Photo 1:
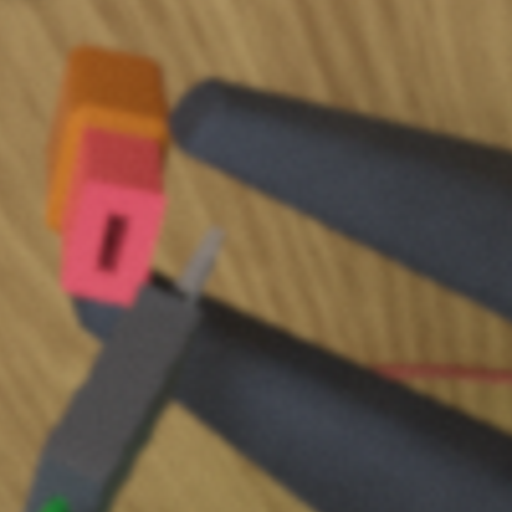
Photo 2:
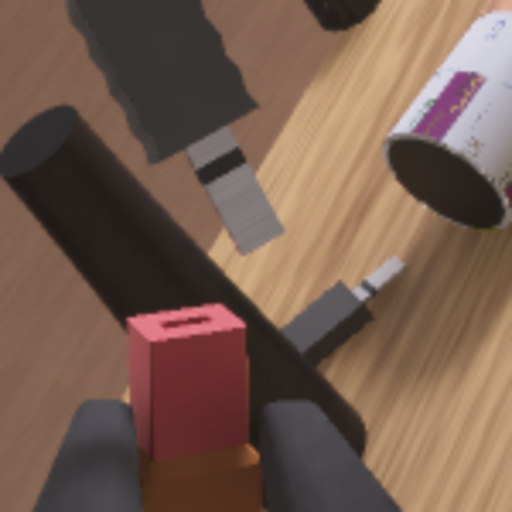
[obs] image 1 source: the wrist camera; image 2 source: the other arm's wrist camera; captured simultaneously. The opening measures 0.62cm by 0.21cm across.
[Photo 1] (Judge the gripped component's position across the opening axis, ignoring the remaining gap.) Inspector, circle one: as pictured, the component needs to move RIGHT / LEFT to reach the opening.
Left
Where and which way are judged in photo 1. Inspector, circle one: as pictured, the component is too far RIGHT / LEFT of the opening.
Right
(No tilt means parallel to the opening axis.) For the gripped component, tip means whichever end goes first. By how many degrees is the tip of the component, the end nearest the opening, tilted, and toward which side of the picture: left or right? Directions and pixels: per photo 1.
26° to the right
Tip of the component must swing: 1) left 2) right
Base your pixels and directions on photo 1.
1
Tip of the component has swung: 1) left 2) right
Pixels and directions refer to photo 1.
2
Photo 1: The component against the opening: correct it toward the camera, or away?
away
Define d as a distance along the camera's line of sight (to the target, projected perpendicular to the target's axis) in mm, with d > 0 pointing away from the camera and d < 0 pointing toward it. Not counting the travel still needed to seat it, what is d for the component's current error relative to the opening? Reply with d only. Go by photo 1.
-3
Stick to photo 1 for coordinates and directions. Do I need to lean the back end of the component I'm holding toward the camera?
Yes.
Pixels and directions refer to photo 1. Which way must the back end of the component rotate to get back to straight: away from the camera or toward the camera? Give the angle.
Toward the camera, 15°
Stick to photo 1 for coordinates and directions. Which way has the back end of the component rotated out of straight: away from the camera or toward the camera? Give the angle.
Away from the camera, 15°
